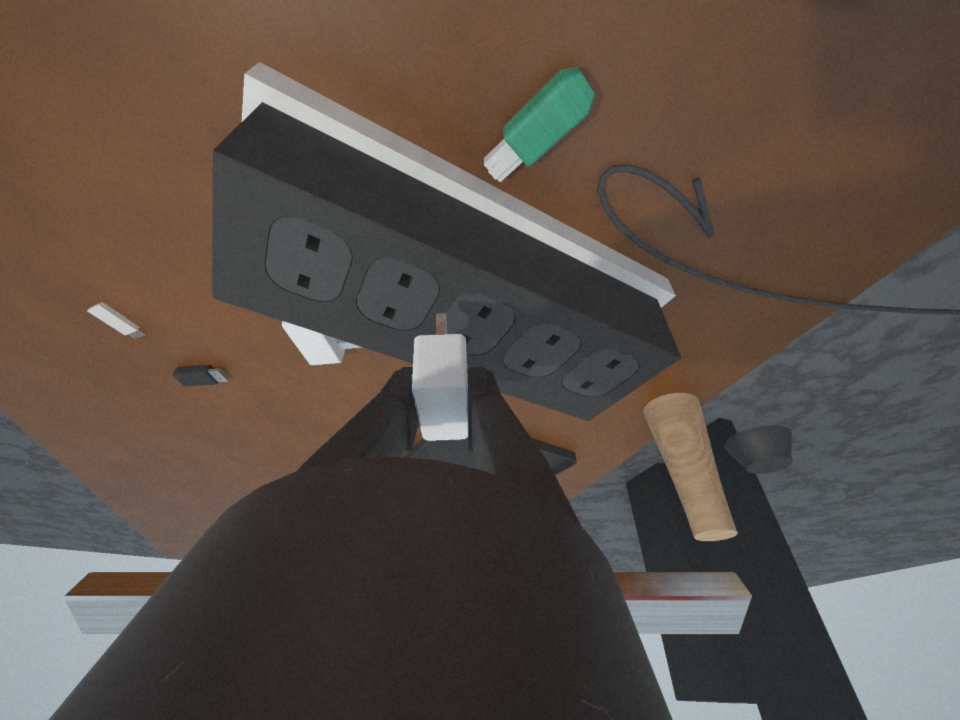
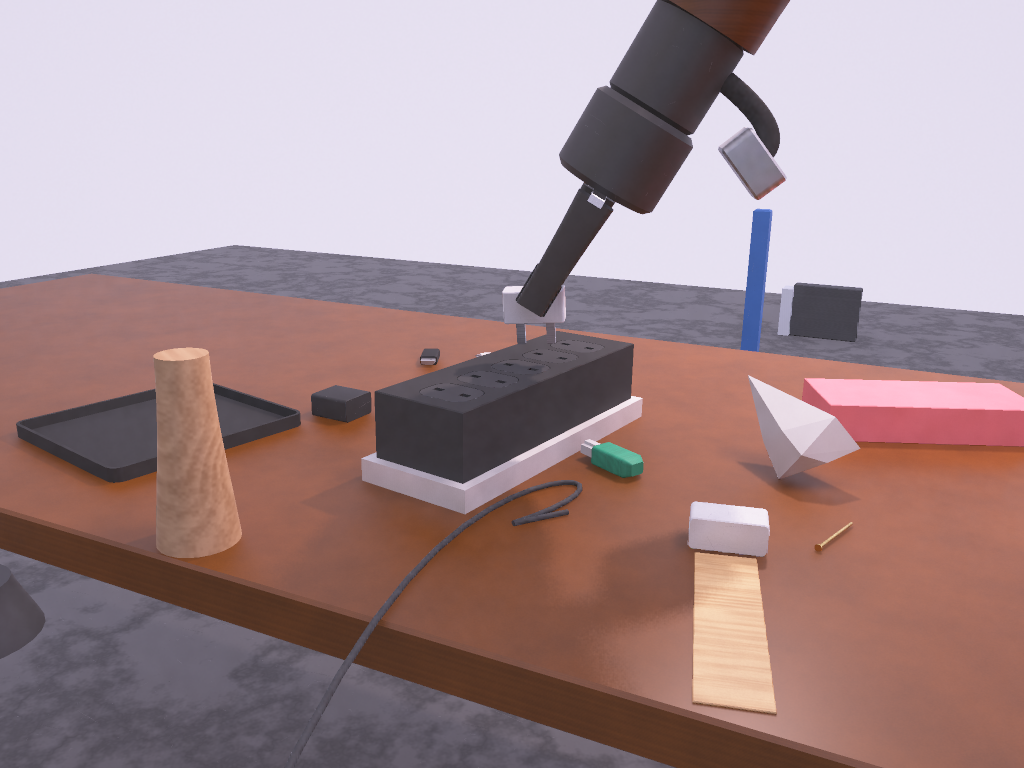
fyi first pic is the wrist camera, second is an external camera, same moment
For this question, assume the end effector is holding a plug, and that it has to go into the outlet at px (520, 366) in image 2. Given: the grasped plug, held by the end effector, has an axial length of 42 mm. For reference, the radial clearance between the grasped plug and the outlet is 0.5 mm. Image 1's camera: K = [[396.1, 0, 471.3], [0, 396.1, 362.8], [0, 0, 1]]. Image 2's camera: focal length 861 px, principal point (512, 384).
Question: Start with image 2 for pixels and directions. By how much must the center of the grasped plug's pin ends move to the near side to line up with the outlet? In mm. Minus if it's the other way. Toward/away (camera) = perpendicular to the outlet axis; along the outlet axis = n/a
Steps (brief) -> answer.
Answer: Image 2: leading end at (536, 343), outlet at (520, 366)
Image 1: leading end at (442, 334), outlet at (473, 326)
Let g be the gap along the axis, d the offset away from image 2's camera, and s the offset to the right in image 2
s ≈ 11.4 mm
In image 2 it looks 17.5 mm out along the axis: 0.96 g + 0.27 d = 17.5
In image 1 it looks -13.9 mm across the axis (right is positive): -0.99 d - 0.13 s = -13.9
Solving: g = 14.7 mm, d = 12.5 mm
=> 12.5

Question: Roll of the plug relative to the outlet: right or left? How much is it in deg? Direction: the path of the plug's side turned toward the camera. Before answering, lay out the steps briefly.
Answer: Across its leading end, its midline runs from (517, 343) to (555, 343)
Matched to the outlet, that would run from (520, 341) to (552, 345)
So it's rolled about 27° right
=> 27° right

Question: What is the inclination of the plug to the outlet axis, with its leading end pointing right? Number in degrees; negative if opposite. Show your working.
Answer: Leading end at (536, 343)
20 mm back along its center line: (535, 317)
If it were straight, that would be at (537, 316)
The difference has a component of 2.1 px left
At about 1.37 px/mm, that's 2.1 / 1.37 = 1.5 mm
Its back end leans asin(1.5 / 20) = 4° that way, so its leading end points right
=> 4

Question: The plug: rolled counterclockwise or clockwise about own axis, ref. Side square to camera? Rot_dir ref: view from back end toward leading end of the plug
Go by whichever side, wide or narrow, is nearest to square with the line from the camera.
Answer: clockwise

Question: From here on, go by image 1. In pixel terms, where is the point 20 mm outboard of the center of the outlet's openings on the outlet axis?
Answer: (473, 357)

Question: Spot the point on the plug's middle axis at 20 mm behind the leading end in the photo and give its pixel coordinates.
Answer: (443, 370)

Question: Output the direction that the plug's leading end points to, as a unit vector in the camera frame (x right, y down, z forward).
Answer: [-0.04, -0.82, 0.58]

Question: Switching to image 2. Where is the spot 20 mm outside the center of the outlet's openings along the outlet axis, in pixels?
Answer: (521, 340)

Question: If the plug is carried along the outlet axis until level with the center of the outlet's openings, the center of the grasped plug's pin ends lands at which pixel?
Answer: (536, 362)

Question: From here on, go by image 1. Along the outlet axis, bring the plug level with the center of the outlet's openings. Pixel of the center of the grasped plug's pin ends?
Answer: (445, 311)
